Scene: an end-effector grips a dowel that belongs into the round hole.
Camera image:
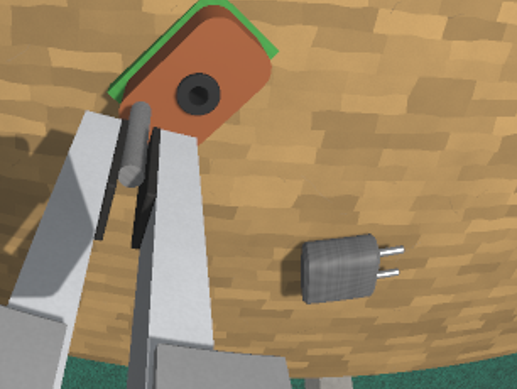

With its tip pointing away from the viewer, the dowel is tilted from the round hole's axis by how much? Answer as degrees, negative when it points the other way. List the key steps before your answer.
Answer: If it were straight, the dowel would be seen about 25° from end-on
It's seen about 24° from end-on
Its back end leans 25 - 24 = 1° toward the viewer, so its tip points away from the viewer
Answer: 1

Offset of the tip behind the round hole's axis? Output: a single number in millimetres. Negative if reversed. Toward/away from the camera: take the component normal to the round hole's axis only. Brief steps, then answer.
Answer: Tip at (141, 110), round hole at (198, 96)
Gap along the axis ≈ 8.4 mm
Pushed straight in, it lands at (142, 101)
Its miss has a component of 6.5 px away from the viewer
Scale that way ≈ 2.53 px/mm
Offset = 6.5 / 2.53 = 2.6 mm
Answer: 2.6

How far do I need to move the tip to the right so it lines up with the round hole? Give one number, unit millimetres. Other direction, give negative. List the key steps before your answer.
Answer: Tip at (141, 110), round hole at (198, 96)
Gap along the axis ≈ 8.4 mm
Pushed straight in, it lands at (142, 101)
Its miss has a component of 55.8 px to the left
Scale that way ≈ 2.76 px/mm
Offset = 55.8 / 2.76 = 20.2 mm
Answer: 20.2

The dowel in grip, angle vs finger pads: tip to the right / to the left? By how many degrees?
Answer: 0°
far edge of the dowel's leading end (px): (141, 119)
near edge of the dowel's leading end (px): (141, 101)
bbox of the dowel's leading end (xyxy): [131, 101, 151, 119]
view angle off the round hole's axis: 23°
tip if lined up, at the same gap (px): (199, 105)
